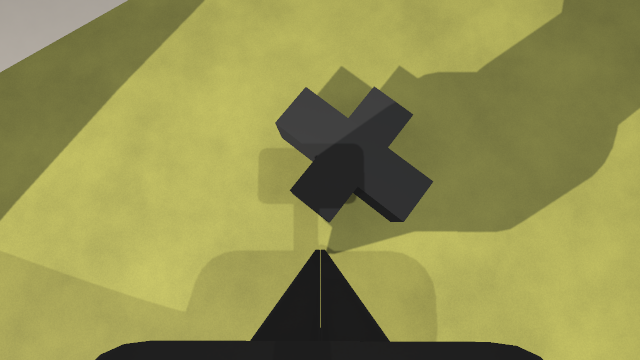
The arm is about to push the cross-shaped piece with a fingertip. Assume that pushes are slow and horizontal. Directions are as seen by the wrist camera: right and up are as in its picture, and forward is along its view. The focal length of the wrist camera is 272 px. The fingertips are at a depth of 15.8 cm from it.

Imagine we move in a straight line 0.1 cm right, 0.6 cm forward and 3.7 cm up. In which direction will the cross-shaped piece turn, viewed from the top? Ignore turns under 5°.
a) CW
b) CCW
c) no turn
a
